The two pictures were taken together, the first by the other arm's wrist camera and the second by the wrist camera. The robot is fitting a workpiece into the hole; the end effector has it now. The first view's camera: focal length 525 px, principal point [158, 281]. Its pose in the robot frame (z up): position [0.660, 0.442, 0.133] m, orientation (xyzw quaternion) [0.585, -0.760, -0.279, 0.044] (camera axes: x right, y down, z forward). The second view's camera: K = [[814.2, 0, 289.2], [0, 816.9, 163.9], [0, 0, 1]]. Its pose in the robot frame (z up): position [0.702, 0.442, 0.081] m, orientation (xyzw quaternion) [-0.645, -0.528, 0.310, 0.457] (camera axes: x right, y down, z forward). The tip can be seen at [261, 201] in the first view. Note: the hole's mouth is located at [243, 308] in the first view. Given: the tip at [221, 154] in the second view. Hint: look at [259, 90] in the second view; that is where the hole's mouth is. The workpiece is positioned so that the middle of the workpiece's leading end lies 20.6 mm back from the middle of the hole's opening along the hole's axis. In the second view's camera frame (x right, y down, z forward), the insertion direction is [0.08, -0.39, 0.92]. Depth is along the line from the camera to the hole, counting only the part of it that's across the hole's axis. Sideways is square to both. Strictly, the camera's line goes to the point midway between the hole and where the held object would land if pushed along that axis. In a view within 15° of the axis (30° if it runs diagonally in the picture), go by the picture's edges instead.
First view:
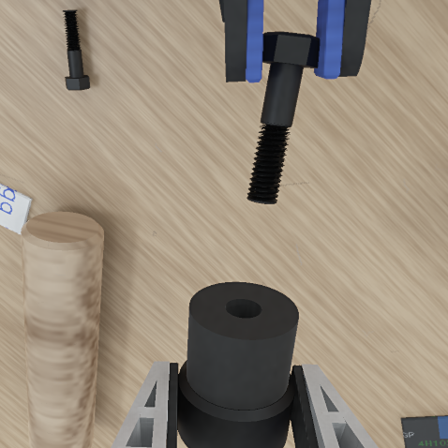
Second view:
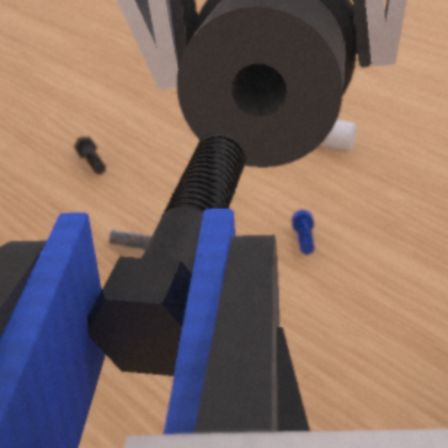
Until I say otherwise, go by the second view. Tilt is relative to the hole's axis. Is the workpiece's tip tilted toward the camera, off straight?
Yes.
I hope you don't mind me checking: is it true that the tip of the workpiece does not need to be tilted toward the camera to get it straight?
Yes
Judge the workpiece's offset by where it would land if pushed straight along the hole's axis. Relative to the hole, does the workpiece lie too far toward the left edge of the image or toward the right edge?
It lies too far toward the left edge.
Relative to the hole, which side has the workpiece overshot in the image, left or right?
Left
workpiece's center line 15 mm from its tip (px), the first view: [280, 102]
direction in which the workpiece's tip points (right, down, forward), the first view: [-0.12, 0.93, 0.35]
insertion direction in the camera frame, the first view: [-0.01, 0.87, 0.49]
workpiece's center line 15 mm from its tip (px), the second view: [177, 255]
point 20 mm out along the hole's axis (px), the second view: [234, 156]
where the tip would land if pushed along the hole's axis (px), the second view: [249, 86]
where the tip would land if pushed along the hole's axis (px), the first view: [249, 310]
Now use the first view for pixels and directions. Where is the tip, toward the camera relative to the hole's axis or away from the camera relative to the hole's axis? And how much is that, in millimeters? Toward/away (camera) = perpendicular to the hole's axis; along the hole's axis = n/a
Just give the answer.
0.4 mm toward
